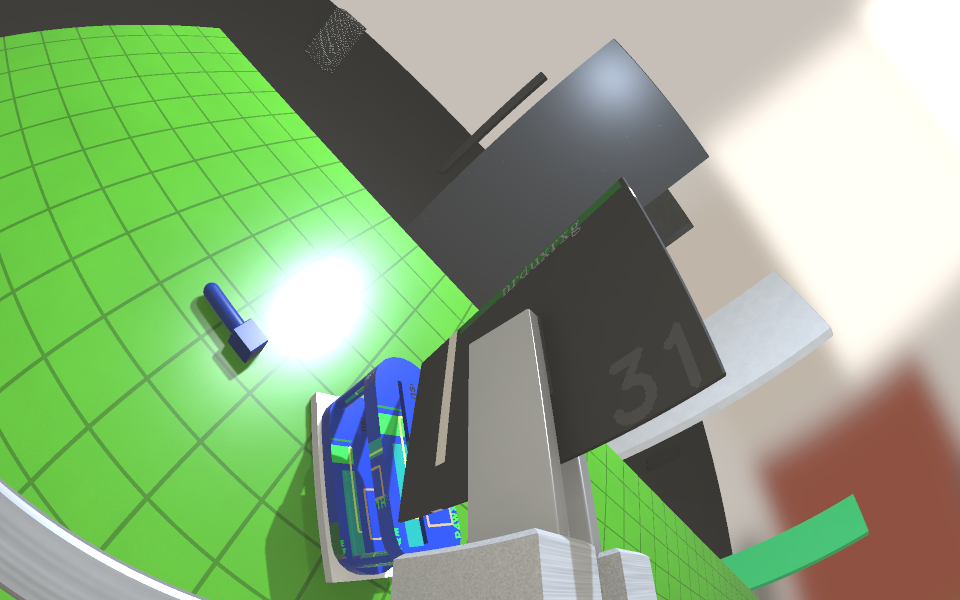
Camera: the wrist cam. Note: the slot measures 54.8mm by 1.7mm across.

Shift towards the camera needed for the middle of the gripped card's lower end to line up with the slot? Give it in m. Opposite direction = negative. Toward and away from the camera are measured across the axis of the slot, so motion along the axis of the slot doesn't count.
-0.0019

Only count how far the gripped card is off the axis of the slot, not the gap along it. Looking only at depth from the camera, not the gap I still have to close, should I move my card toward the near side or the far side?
Toward the far side.

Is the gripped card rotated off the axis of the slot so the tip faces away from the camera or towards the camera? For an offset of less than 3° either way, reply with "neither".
away

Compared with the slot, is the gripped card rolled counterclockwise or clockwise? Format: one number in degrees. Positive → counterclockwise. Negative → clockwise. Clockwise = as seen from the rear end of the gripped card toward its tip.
-17

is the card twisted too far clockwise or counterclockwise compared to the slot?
clockwise

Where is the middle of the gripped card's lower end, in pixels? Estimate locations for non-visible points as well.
x=411, y=435

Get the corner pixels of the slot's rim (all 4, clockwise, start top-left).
x=397, y=382, x=401, y=383, x=427, y=541, x=423, y=541

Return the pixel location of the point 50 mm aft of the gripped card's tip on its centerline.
x=525, y=354

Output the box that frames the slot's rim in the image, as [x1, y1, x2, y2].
[397, 382, 427, 541]

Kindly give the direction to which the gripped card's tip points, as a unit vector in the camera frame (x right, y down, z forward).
[-0.61, 0.58, 0.55]

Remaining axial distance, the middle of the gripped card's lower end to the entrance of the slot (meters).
0.0075 m

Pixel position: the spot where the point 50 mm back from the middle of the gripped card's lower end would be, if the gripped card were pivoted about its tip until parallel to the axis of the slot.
x=544, y=357

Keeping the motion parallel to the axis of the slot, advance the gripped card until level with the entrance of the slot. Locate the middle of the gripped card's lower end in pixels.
x=397, y=443
